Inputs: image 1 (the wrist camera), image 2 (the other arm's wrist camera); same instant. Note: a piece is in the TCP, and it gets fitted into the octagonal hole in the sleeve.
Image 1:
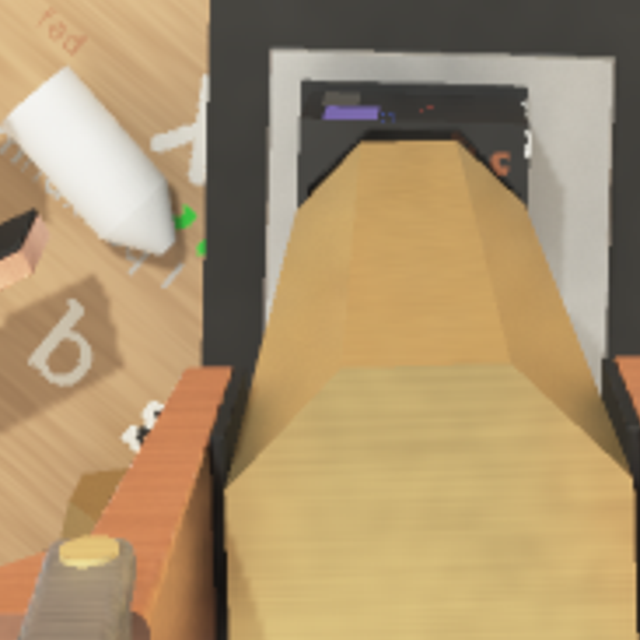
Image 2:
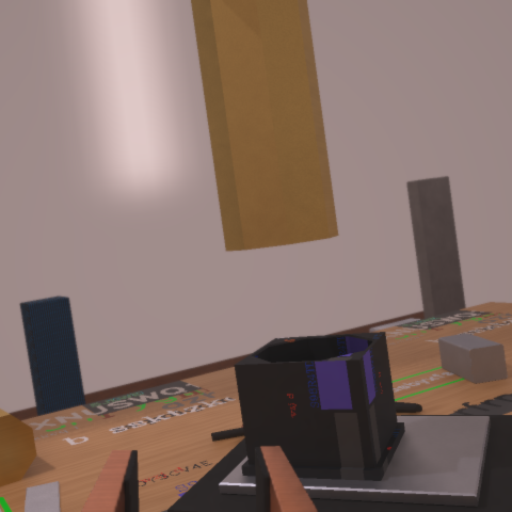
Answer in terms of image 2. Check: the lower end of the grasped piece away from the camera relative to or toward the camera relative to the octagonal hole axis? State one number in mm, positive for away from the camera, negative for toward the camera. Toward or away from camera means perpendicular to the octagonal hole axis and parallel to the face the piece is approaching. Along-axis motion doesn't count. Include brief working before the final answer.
Image 2: leading end at x=282, y=243, octagonal hole at x=312, y=347
Image 1: leading end at x=411, y=255, octagonal hole at x=411, y=236
Let g be the gap along the axis, d the offset away from image 2's camera, and s the offset to the right in image 2
s ≈ -5.7 mm
In image 2 it looks 38.9 mm out along the axis: 0.98 g + 0.2 d = 38.9
In image 1 it looks 0.0 mm across the axis (right is positive): 0.96 d + 0.29 s = 0.0
Solving: g = 39.3 mm, d = 1.7 mm
Answer: 1.7

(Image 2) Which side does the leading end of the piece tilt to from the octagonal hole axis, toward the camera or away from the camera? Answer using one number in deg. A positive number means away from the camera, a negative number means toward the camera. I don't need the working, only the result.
-1

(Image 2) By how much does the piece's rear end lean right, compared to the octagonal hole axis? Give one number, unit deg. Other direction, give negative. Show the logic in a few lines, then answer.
Leading end at x=282, y=243
50 mm back along its center line: x=263, y=107
If it were straight, that would be at x=262, y=107
The difference has a component of 0.6 px right
At about 2.77 px/mm, that's 0.6 / 2.77 = 0.2 mm
Its rear end leans asin(0.2 / 50) = 0° that way
Answer: 0
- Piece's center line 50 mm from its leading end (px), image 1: x=417, y=343
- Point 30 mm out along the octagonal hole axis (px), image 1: x=411, y=276
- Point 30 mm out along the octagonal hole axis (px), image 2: x=301, y=266
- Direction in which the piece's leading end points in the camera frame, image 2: [0.14, 0.99, 0.03]
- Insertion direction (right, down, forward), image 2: [0.15, 0.99, 0.05]
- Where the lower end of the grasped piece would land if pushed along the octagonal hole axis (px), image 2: x=297, y=348
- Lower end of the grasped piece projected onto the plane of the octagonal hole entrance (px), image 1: x=411, y=206

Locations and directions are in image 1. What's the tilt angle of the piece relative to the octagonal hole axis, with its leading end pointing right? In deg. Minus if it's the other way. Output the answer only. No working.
-1

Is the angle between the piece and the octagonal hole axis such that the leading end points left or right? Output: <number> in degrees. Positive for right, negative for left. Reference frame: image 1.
-1
